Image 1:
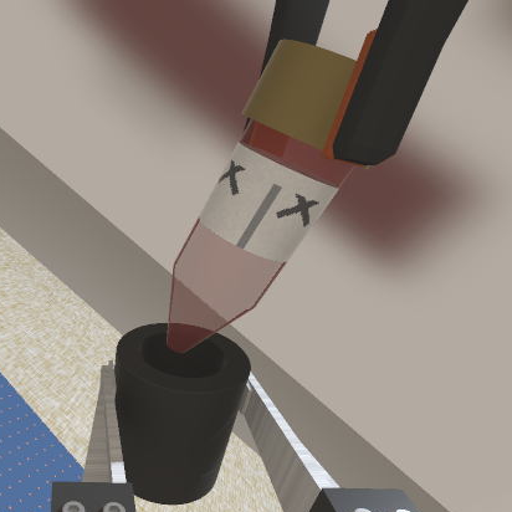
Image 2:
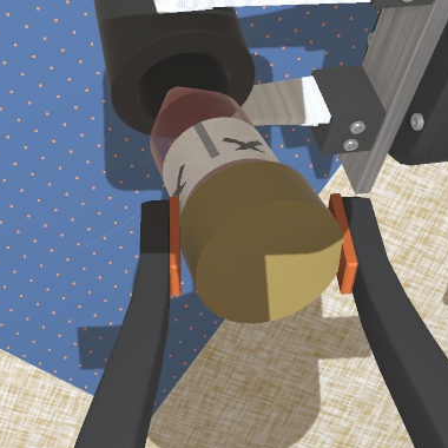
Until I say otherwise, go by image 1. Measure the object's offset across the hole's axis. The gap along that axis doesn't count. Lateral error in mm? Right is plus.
-2.2 mm
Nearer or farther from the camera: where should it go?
nearer
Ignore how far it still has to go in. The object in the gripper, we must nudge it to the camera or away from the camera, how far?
To the camera, 1.3 mm.
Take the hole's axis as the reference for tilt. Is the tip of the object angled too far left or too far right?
Too far left
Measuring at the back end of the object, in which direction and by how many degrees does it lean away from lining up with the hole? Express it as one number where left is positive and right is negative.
-18°
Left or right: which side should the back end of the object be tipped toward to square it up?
Left
